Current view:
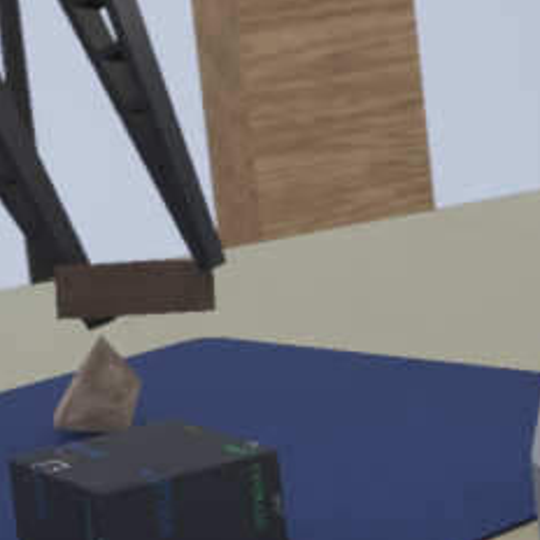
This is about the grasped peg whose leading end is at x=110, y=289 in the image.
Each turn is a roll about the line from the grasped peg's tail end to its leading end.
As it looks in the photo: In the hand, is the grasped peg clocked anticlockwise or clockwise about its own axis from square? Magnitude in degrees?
clockwise, 23 deg
